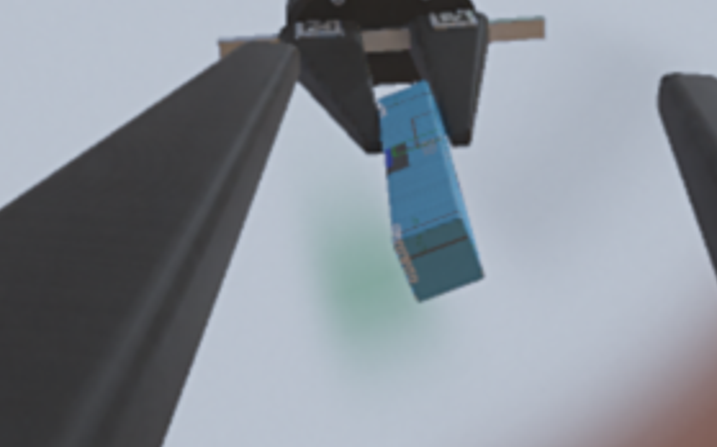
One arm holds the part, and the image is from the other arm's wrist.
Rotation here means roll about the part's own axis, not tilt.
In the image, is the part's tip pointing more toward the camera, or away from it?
Toward
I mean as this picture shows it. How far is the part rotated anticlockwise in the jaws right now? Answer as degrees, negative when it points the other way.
18
